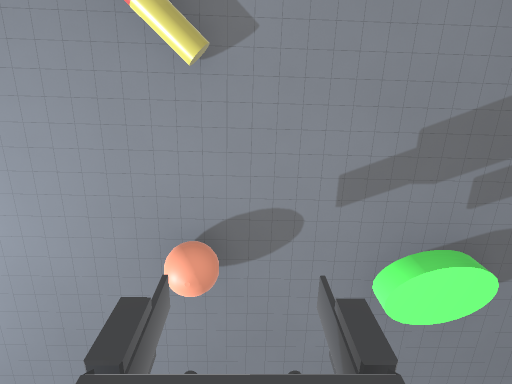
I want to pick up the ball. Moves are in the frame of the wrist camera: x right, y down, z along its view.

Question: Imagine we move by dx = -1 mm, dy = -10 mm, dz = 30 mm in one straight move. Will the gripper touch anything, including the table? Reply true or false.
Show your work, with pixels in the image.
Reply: Path of the gripper's tip: [244, 291] to [244, 260]
Height above the table: 51 mm to 19 mm
After 17 mm, a finger hits the ball at [176, 284].
Answer: true

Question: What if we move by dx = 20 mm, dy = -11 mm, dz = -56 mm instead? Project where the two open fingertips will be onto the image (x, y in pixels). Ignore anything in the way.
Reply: [183, 306] and [400, 308]
